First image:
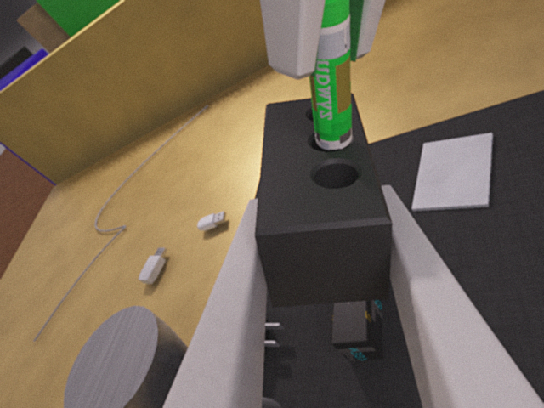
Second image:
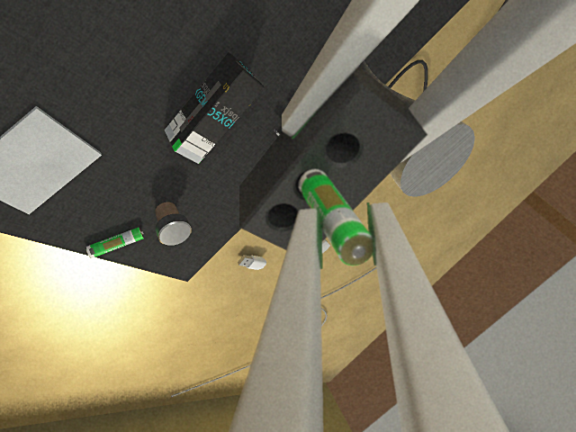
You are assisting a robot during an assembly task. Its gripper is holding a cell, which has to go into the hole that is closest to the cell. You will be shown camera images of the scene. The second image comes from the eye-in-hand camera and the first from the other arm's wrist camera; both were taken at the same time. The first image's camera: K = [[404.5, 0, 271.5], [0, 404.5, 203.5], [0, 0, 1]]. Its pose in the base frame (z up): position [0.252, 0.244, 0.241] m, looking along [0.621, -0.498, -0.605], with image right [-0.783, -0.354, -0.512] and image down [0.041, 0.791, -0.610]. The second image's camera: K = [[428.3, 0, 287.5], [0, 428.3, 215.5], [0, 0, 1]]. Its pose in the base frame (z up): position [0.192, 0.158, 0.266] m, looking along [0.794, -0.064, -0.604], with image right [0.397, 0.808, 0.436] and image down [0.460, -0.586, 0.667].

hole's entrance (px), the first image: (330,139)
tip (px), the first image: (333,138)
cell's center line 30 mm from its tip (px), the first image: (327,45)
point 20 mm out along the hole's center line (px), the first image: (325,75)
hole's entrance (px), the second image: (311,185)
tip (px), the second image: (313,182)
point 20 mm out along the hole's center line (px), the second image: (320,220)
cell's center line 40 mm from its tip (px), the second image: (352,242)
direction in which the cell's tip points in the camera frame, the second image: [-0.22, -0.47, 0.85]
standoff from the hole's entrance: 1 mm
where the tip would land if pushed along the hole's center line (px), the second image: (312,181)
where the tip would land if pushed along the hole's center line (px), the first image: (334,141)

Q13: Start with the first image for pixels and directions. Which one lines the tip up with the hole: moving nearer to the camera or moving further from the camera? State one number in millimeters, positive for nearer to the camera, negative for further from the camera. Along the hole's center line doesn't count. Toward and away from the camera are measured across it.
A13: -2

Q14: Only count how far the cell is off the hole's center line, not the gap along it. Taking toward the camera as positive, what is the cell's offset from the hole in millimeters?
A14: 2 mm

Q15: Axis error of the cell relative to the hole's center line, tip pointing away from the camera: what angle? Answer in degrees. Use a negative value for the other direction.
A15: 12

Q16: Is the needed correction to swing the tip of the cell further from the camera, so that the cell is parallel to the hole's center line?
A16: no
